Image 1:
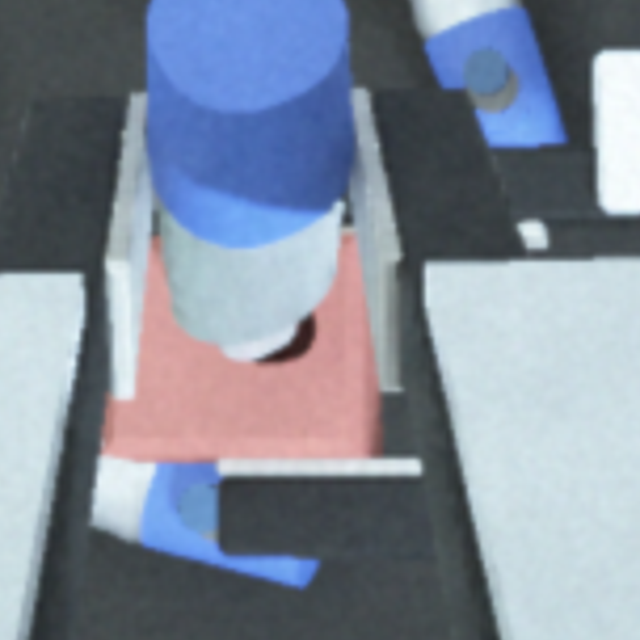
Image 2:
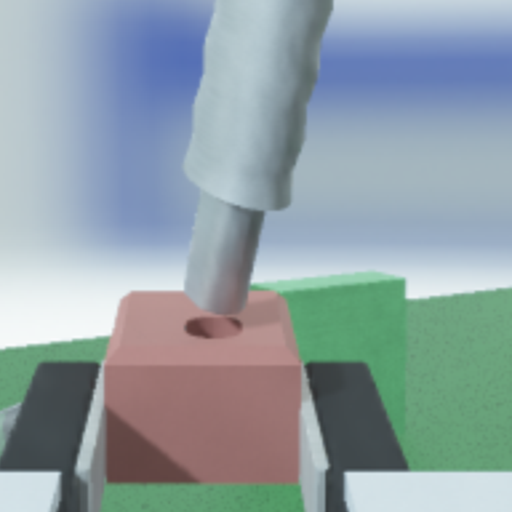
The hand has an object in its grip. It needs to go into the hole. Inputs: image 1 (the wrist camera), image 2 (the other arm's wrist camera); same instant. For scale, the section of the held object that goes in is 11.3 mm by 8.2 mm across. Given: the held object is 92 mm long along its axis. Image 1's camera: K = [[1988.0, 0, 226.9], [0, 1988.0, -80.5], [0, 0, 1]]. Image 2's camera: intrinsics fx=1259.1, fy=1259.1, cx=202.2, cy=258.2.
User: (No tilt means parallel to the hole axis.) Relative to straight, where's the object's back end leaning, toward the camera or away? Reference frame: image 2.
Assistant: It's leaning toward the camera.
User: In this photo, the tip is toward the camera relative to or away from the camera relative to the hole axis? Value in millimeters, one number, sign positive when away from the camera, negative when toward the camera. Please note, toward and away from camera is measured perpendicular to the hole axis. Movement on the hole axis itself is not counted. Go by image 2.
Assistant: +1
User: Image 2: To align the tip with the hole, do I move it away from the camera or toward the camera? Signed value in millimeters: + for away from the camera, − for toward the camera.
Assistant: -1
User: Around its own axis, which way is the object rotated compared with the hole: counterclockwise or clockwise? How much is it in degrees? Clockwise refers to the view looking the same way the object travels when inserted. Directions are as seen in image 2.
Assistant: Counterclockwise, 28°
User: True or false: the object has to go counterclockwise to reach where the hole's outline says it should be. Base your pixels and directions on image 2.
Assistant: False.
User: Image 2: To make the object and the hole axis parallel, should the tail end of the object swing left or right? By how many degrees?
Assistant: Left, 10°
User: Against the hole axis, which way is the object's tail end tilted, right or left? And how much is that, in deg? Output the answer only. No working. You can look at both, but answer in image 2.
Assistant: Right, 10°
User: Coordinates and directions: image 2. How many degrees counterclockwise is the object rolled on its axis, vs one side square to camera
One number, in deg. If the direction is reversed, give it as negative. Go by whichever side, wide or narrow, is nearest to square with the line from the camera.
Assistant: +32
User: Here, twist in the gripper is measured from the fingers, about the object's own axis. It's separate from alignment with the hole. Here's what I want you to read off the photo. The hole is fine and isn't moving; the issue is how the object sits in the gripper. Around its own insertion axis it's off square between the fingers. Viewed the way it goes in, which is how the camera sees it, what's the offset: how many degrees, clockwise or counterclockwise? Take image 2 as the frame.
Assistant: 25 degrees counterclockwise
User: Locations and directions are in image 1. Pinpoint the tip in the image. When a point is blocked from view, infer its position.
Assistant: (255, 324)
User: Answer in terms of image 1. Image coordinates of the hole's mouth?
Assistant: (271, 328)
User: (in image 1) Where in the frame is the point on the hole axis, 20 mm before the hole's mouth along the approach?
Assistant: (242, 309)
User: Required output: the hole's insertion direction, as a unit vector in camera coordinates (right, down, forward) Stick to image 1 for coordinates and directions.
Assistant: [0.20, 0.30, 0.93]
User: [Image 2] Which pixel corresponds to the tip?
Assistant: (213, 298)
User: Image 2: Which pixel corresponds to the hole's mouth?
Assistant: (213, 326)
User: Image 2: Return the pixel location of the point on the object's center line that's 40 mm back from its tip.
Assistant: (263, 43)
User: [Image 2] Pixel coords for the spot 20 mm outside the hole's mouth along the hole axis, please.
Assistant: (214, 196)
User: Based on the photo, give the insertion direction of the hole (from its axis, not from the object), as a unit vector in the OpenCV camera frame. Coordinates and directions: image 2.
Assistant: [0.00, 0.97, 0.24]
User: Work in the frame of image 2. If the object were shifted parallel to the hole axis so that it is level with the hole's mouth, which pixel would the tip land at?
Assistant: (213, 324)
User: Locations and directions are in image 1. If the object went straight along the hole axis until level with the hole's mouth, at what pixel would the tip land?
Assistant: (260, 328)
